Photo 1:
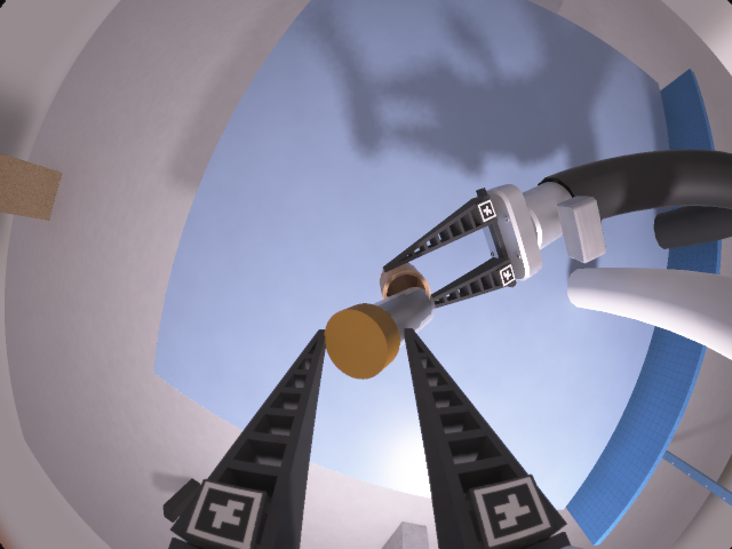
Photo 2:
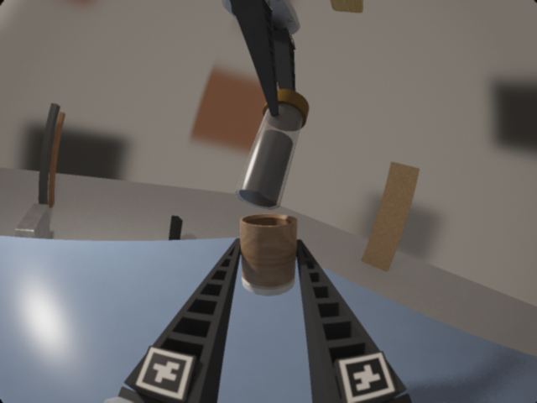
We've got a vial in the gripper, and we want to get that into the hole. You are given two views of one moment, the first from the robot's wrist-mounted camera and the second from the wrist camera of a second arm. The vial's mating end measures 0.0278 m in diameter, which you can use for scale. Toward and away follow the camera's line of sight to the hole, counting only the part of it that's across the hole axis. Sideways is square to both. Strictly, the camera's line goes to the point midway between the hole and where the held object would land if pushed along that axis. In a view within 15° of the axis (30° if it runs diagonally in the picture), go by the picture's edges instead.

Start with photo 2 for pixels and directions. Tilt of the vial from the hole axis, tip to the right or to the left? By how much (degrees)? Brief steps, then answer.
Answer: Tip at (256, 201)
50 mm back along its center line: (278, 135)
If it were straight, that would be at (257, 118)
The difference has a component of 21.6 px to the right
At about 1.55 px/mm, that's 21.6 / 1.55 = 13.9 mm
Its back end leans asin(13.9 / 50) = 16° that way, so its tip points to the left
Answer: left, 16°

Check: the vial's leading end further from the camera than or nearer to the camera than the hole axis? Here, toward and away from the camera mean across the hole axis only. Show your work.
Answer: Photo 2: tip at (256, 201), hole at (268, 219)
Photo 1: tip at (416, 306), hole at (406, 294)
Let g be the gap along the axis, d the offset away from photo 2's camera, and s the offset to the right in photo 2
s ≈ -7.1 mm
In photo 2 it looks 10.6 mm out along the axis: 0.98 g + 0.22 d + 0.01 s = 10.6
In photo 1 it looks 2.3 mm across the axis (right is positive): -1.0 d + 0.05 s = 2.3
Solving: g = 11.5 mm, d = -2.7 mm
Answer: nearer

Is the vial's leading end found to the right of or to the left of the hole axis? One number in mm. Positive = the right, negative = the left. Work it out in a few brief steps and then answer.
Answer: Tip at (256, 201), hole at (268, 219)
Gap along the axis ≈ 11.5 mm
Pushed straight in, it lands at (257, 220)
Its miss has a component of 11.6 px to the left
Scale that way ≈ 1.63 px/mm
Offset = 11.6 / 1.63 = 7.1 mm
Answer: -7.1

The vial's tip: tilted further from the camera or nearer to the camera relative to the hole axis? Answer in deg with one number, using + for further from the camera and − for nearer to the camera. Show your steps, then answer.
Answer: If it were straight, the vial would be seen about 82° from end-on
It's seen about 107° from end-on
Its back end leans 107 - 82 = 25° further from the camera, so its tip points nearer to the camera
Answer: -25
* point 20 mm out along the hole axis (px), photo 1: (411, 303)
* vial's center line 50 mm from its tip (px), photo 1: (385, 326)
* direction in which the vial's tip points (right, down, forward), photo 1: [0.49, -0.12, 0.86]
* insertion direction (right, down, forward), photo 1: [-0.01, -0.22, 0.98]
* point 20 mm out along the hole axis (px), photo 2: (268, 186)
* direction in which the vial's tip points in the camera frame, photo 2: [-0.27, 0.91, -0.31]
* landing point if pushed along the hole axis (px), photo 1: (413, 301)

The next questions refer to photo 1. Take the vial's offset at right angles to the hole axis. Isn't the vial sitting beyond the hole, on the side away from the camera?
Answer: Yes

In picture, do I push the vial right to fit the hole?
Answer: No

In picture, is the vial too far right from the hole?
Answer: Yes
